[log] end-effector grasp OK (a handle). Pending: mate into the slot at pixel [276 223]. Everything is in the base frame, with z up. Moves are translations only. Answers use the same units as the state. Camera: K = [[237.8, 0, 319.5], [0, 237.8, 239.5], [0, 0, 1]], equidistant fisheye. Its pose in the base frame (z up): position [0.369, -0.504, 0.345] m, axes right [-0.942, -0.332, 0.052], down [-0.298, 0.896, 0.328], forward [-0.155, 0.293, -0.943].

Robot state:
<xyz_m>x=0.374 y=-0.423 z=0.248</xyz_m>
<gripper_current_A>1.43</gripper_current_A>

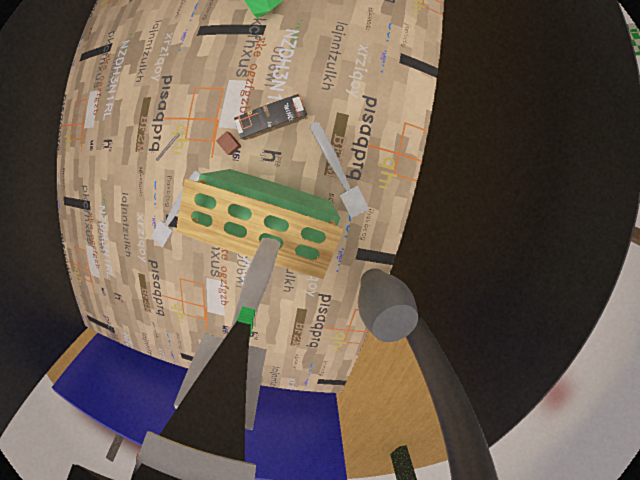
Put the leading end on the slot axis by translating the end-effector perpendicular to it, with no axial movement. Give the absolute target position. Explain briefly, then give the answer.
Now at x=0.374 y=-0.423 z=0.248
Move by x=0.001 y=-0.010 z=0.000
x: 0.374 + 0.001 = 0.375
y: -0.423 - 0.010 = -0.433
z: 0.248 + 0.000 = 0.248
Final answer: x=0.375 y=-0.433 z=0.248

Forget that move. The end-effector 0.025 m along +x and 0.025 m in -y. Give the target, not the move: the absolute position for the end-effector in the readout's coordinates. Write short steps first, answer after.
Now at x=0.374 y=-0.423 z=0.248
Move by x=0.025 y=-0.025 z=0.000
x: 0.374 + 0.025 = 0.399
y: -0.423 - 0.025 = -0.448
z: 0.248 + 0.000 = 0.248
Final answer: x=0.399 y=-0.448 z=0.248
